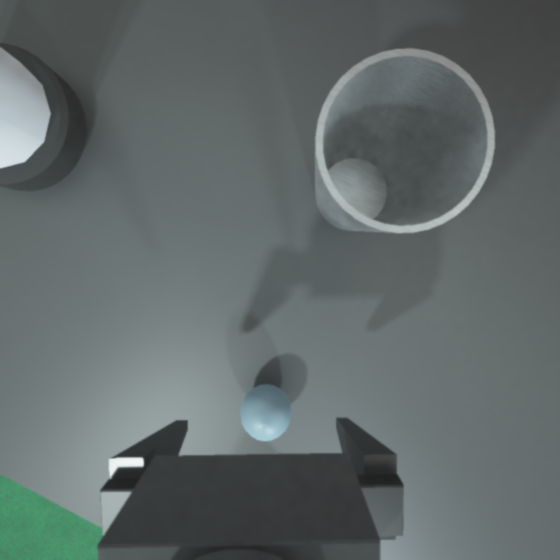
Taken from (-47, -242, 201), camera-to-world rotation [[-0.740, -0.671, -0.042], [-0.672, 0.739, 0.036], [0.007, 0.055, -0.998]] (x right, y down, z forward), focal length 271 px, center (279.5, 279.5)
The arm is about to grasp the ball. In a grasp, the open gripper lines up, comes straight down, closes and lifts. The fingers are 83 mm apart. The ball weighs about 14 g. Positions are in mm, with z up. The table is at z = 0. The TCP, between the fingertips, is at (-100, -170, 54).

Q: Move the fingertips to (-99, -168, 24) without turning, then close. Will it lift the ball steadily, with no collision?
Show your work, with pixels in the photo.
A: Open fingertips: (200, 399) and (324, 398)
Their height above the table: 24 mm
Way in: clear.
The fingers overlap it by 8 mm from their tips.
They meet a corner or a slope.
That's too steep for friction to hold.
Answer: No.

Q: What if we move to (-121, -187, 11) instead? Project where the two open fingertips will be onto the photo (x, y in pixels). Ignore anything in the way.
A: (245, 391) and (360, 389)

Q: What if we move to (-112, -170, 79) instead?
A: (190, 474) and (366, 471)

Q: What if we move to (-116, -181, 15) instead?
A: (233, 395) and (350, 394)

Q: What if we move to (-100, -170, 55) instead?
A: (187, 425) and (336, 423)

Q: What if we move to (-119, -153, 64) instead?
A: (187, 481) and (344, 479)

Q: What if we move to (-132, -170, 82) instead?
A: (219, 505) and (399, 502)
